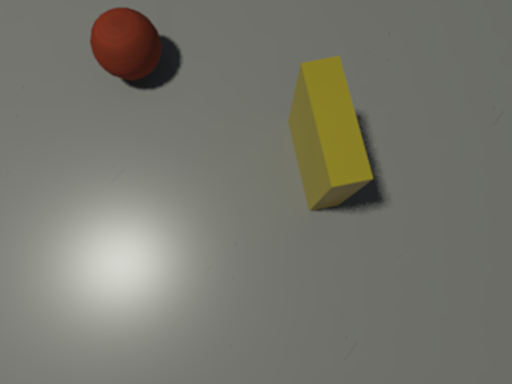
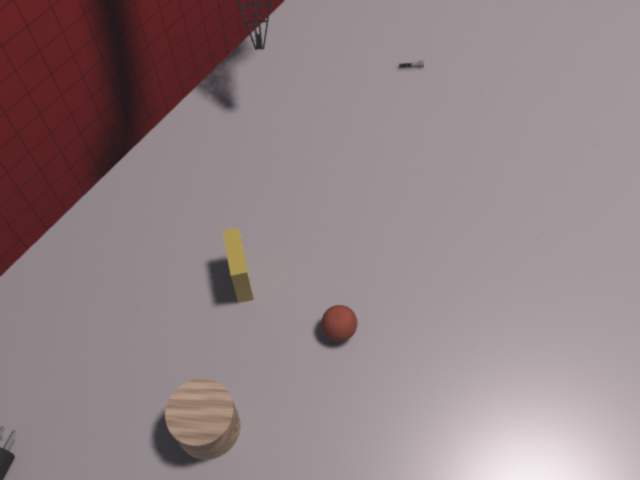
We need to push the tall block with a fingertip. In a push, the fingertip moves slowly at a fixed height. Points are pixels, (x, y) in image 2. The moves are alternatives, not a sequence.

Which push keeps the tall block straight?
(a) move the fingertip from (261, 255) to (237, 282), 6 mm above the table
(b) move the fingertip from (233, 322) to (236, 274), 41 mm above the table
(b)

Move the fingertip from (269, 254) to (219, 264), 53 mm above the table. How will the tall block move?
It starts to tip over.
